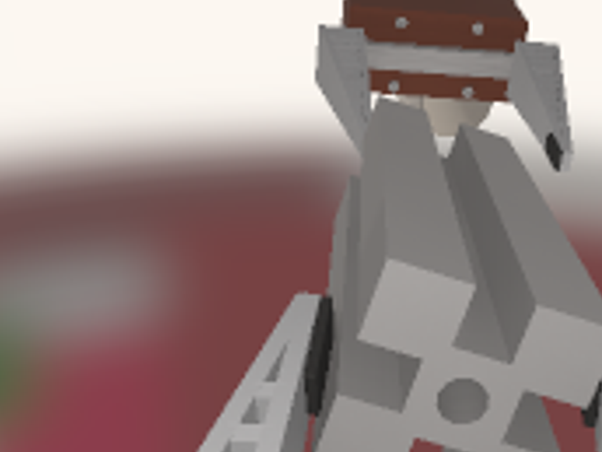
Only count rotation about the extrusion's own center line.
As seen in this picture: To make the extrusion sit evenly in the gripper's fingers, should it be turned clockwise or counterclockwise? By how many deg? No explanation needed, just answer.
19.4 deg counterclockwise
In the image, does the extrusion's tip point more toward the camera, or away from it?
away
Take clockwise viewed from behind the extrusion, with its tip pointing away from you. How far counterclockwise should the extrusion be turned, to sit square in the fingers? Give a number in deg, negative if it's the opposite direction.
+19.4
